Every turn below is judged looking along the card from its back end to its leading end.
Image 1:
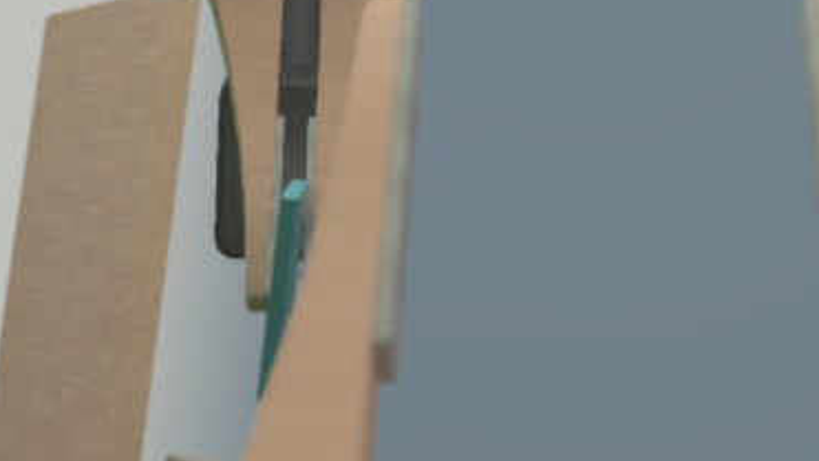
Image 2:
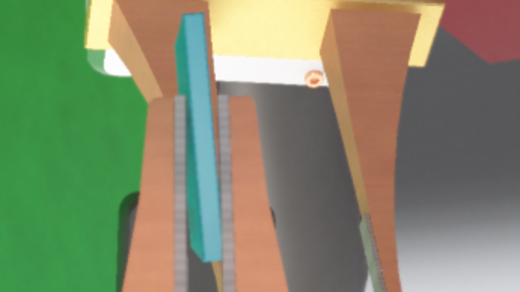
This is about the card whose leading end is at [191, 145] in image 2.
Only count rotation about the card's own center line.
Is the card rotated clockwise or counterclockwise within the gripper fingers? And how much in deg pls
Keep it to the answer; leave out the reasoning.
Counterclockwise, 4 degrees

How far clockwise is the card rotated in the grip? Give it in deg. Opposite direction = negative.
-4
